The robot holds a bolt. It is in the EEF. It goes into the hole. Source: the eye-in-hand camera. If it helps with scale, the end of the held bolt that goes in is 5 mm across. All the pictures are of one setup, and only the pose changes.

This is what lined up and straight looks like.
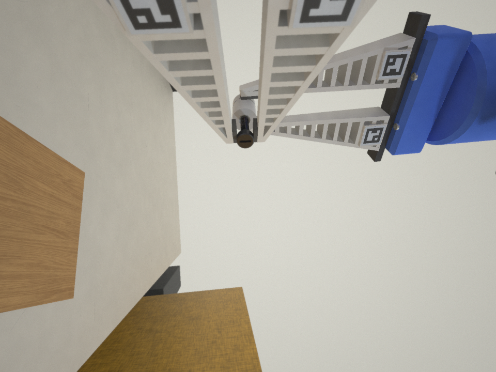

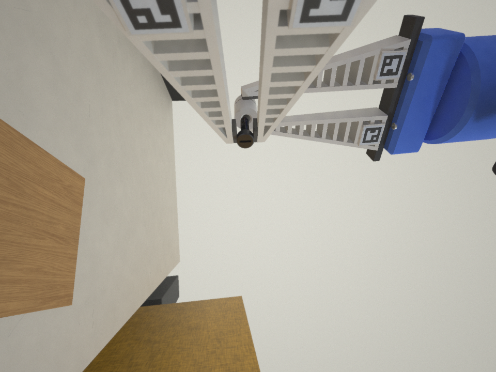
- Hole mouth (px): (246, 119)
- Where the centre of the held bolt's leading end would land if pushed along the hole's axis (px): (244, 117)

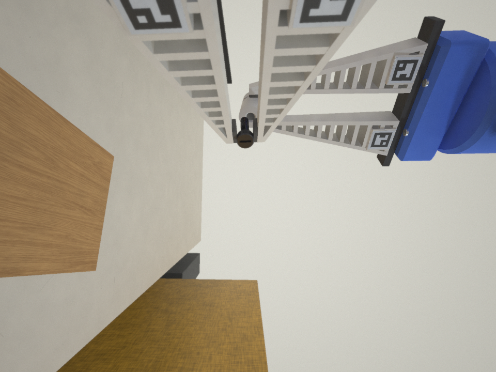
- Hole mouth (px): (250, 117)
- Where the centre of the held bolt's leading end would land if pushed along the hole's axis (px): (246, 113)

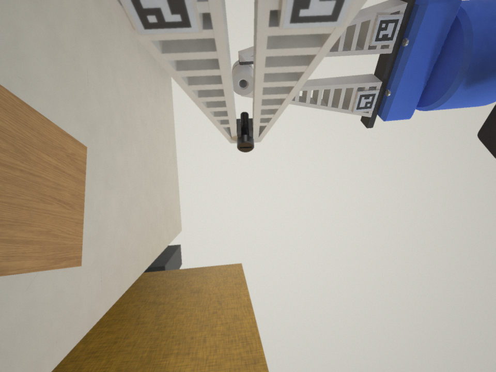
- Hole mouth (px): (243, 84)
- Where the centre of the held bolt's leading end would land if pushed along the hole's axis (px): (243, 95)

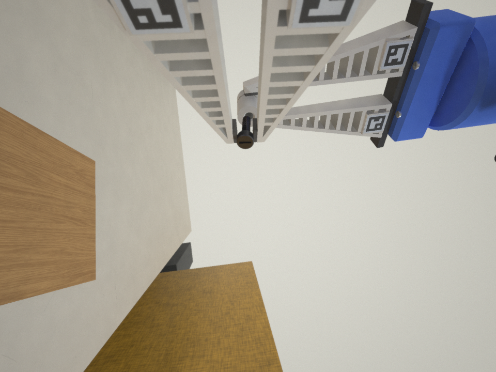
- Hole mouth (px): (249, 116)
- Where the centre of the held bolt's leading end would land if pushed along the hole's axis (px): (246, 113)

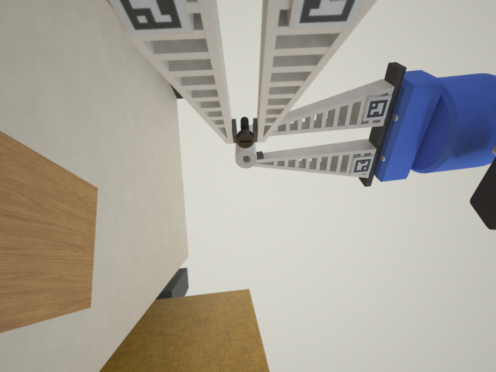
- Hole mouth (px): (246, 159)
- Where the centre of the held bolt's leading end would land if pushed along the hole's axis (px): (244, 117)

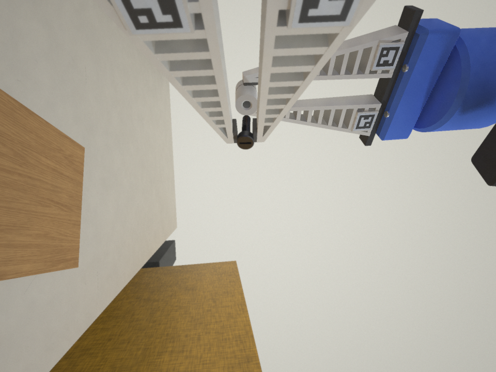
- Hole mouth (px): (246, 105)
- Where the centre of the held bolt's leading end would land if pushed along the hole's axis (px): (245, 103)

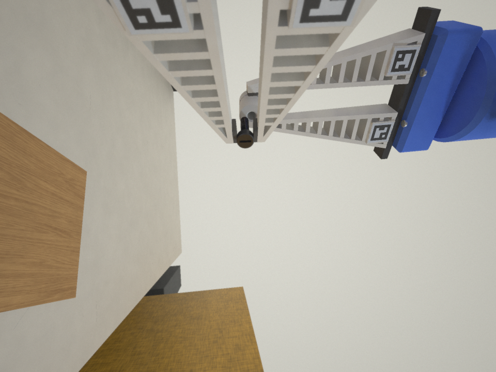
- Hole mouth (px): (251, 116)
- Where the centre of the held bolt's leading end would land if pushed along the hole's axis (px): (244, 120)
